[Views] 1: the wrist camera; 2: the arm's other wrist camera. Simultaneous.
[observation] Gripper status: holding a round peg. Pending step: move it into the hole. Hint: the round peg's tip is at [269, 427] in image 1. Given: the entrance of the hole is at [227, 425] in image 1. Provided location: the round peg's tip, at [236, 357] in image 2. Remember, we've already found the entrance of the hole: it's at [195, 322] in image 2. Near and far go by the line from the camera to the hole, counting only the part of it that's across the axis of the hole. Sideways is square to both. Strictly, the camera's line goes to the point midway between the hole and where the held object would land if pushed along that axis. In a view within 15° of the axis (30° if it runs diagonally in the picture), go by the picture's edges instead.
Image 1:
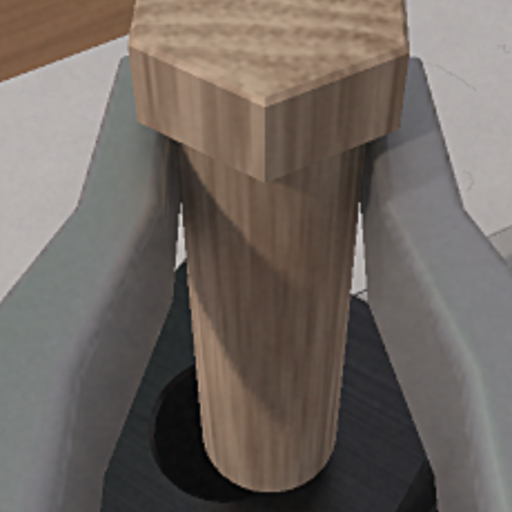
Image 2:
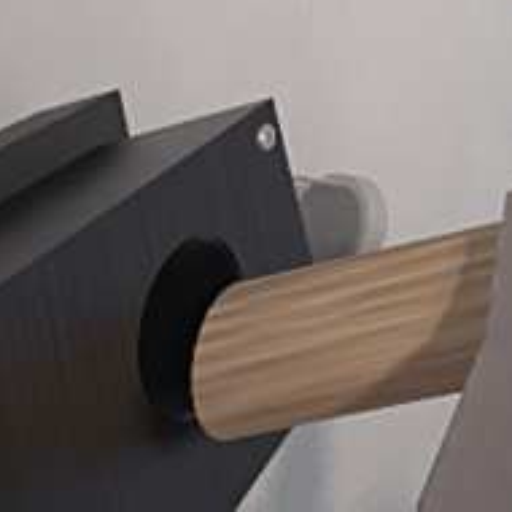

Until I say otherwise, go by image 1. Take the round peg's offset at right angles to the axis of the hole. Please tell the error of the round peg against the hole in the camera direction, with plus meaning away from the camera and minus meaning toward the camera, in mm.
-3 mm
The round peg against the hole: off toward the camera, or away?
toward the camera
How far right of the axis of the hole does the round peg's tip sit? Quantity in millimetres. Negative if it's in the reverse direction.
6
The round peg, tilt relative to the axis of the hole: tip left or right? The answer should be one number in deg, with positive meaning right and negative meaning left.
0
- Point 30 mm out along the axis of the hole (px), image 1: [219, 311]
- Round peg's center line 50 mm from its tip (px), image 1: [270, 203]
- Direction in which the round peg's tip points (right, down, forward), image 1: [0.00, 0.68, 0.73]
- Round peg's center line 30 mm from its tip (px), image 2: [412, 318]
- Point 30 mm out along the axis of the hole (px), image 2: [369, 281]
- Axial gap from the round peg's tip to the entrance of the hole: 5 mm
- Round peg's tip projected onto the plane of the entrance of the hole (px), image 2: [209, 363]
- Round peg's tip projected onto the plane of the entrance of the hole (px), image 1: [269, 443]
